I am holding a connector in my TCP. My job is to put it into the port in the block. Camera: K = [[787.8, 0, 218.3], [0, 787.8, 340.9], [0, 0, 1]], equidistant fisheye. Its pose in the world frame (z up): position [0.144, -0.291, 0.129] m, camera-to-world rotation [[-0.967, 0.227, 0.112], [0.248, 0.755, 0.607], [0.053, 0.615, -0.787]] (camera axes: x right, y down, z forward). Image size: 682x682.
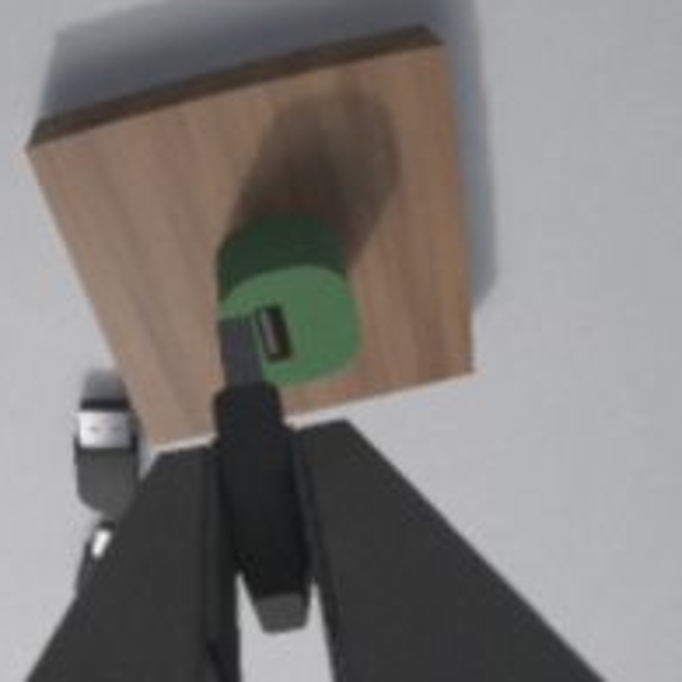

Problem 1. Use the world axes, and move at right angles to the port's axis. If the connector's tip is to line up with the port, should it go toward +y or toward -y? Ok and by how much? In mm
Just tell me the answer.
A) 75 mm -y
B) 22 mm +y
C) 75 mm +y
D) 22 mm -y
B
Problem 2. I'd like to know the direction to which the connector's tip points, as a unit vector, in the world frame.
[0.00, -0.17, -0.99]
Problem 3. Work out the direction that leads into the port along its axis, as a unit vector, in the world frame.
[0.00, 0.00, -1.00]
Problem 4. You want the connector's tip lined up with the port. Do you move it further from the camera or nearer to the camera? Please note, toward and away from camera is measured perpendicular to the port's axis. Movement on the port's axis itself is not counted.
further
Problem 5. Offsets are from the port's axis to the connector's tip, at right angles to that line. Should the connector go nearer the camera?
No
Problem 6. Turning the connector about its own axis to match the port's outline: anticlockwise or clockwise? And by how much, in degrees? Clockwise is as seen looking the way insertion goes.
4° anticlockwise
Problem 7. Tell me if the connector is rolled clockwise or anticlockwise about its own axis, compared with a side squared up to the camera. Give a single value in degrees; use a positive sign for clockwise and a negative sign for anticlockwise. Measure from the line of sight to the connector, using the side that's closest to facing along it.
-3
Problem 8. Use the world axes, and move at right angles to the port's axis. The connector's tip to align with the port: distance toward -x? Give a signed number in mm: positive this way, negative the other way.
3
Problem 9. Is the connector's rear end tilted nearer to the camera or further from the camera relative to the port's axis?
further
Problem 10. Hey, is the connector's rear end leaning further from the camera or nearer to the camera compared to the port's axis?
further
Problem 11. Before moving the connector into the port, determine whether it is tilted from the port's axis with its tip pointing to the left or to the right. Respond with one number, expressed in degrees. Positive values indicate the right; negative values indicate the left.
-1
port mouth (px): (274, 334)
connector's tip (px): (240, 347)
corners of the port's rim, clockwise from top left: (252, 309), (280, 302), (294, 357), (267, 364)
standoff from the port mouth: 29 mm
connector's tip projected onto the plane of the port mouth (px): (226, 232)
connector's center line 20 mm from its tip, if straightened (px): (254, 461)
